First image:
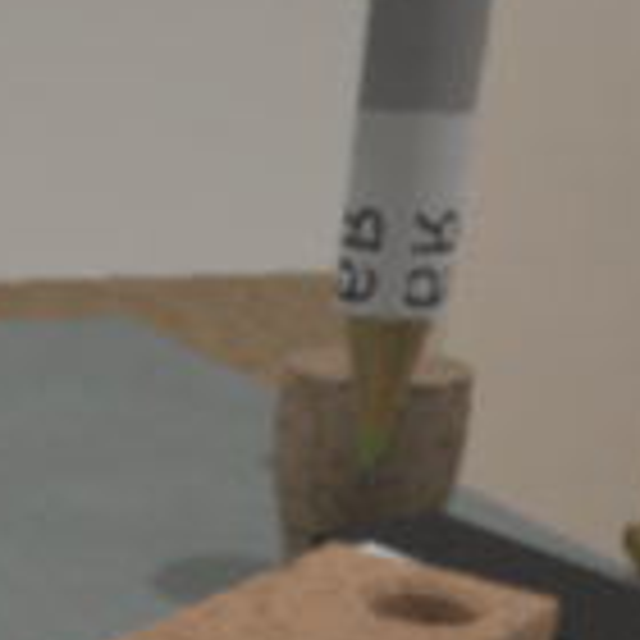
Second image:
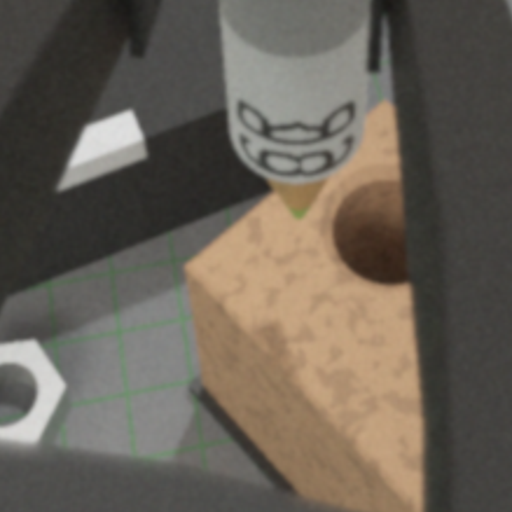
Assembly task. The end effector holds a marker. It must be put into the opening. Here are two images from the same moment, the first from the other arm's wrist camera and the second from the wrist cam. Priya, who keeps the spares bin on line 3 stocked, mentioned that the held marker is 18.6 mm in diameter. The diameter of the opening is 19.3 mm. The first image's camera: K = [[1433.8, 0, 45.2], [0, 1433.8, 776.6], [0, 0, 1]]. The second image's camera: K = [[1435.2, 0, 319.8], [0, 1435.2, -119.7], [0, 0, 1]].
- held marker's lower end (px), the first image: [368, 466]
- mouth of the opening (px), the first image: [424, 601]
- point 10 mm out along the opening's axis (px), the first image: [433, 547]
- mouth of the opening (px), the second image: [389, 226]
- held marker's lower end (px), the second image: [298, 214]
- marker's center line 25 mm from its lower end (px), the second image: [297, 130]
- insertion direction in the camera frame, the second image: [0.00, 0.64, 0.77]
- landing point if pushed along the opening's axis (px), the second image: [299, 271]
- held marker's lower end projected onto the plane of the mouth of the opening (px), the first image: [354, 573]
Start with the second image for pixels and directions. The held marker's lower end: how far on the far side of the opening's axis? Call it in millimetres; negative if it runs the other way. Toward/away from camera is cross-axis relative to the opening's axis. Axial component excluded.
-8.9
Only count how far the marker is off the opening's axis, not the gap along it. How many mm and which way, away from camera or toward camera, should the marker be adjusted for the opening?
8.9 mm away from the camera.
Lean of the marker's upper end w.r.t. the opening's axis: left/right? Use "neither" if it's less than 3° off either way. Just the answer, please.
neither
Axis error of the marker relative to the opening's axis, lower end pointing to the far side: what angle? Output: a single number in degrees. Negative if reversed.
0
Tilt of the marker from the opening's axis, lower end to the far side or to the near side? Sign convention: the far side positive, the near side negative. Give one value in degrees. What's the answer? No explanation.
0
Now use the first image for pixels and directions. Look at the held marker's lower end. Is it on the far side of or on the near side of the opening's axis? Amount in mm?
11.0 mm to the far side
